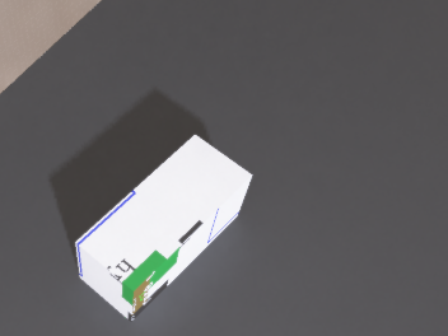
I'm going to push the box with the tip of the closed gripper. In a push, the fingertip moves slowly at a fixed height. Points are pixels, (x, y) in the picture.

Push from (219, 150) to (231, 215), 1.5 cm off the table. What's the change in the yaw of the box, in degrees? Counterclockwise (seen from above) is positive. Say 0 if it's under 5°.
-22
